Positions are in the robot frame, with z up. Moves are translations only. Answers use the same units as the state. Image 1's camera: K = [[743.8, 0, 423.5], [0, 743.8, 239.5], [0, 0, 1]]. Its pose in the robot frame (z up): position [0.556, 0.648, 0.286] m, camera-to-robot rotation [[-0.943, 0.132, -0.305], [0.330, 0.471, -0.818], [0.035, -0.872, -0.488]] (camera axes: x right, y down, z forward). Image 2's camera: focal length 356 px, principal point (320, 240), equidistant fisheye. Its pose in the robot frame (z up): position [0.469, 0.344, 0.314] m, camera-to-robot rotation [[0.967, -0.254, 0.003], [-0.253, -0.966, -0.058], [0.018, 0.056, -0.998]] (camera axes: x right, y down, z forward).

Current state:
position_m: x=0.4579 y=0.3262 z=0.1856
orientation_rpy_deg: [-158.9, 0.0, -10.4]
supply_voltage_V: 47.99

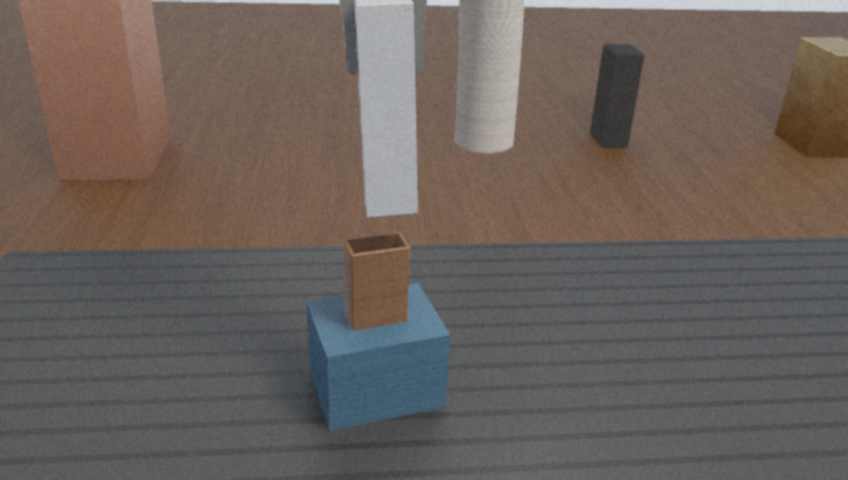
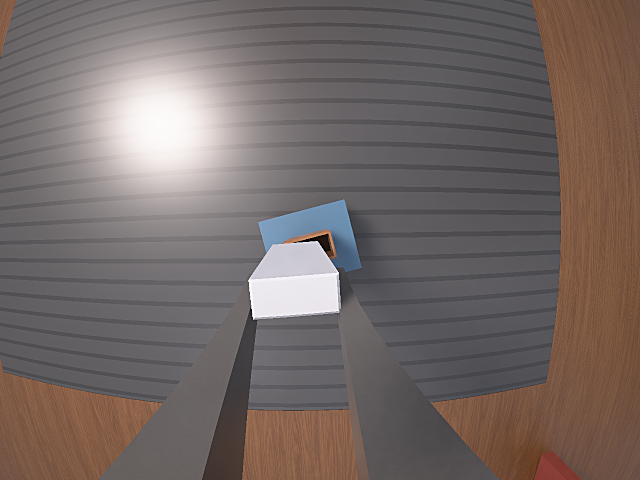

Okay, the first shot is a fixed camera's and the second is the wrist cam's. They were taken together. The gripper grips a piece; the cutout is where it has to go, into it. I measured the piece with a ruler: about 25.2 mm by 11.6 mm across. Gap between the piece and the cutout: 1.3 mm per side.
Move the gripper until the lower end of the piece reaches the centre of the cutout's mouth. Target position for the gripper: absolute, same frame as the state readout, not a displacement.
x=0.4650 y=0.3242 z=0.1671
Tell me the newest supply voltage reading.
47.99 V
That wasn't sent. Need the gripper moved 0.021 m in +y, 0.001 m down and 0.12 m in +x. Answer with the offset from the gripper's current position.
x=0.1200 y=0.0210 z=-0.0010
